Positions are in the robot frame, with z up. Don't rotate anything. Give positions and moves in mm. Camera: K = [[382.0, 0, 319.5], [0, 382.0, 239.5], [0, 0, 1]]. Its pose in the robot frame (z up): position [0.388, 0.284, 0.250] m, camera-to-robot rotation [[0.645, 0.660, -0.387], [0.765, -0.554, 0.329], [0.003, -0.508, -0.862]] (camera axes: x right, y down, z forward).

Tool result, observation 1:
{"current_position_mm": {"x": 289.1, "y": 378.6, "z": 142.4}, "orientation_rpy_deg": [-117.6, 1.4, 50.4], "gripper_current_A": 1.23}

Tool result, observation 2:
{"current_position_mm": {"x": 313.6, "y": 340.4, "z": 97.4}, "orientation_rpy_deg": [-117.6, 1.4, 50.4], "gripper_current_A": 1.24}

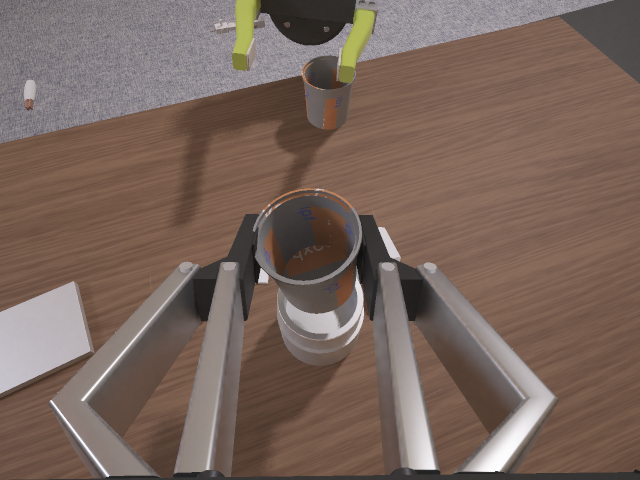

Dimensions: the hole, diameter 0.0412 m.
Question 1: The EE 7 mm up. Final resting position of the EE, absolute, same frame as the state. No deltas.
{"x": 313.6, "y": 340.4, "z": 104.4}

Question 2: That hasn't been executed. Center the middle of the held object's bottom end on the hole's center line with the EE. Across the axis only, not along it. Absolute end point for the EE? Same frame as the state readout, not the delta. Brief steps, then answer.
Now at {"x": 313.6, "y": 340.4, "z": 97.4}
Move by {"x": 2.7, "y": -0.6, "z": 0.0}
x: 313.6 + 2.7 = 316.3
y: 340.4 - 0.6 = 339.8
z: 97.4 + 0.0 = 97.4
Answer: {"x": 316.3, "y": 339.8, "z": 97.4}

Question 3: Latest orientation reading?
[-117.6, 1.4, 50.4]
